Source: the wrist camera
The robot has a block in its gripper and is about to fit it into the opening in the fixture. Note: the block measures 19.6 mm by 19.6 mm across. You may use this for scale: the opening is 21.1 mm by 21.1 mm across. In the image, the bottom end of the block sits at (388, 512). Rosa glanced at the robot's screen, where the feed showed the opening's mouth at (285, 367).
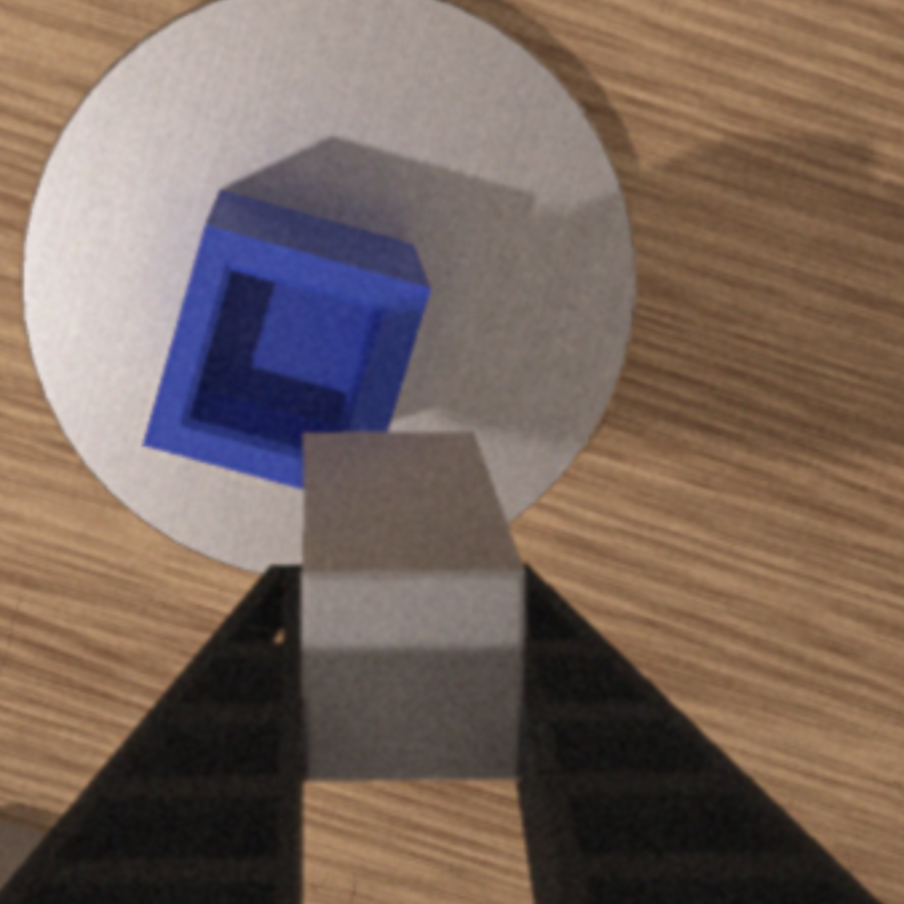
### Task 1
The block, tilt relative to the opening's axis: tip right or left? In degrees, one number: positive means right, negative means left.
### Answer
0
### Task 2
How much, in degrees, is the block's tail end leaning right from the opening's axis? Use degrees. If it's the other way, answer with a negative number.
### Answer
0
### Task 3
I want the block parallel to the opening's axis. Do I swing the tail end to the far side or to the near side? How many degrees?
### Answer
0°
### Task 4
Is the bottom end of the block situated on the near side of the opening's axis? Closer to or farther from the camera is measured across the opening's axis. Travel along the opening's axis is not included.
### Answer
No
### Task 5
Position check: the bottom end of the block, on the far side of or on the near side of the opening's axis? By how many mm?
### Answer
11 mm to the far side
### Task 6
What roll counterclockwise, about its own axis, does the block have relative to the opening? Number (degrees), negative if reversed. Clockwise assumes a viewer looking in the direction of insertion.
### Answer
16
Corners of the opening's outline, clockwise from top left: (231, 271), (384, 314), (339, 462), (188, 420)
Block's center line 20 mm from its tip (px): (399, 588)
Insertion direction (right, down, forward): [-0.01, -0.10, 0.99]
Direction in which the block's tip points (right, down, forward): [-0.01, -0.10, 0.99]
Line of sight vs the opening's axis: 16°
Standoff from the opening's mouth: 25 mm
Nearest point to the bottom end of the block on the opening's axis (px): (282, 428)
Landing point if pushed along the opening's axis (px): (377, 441)
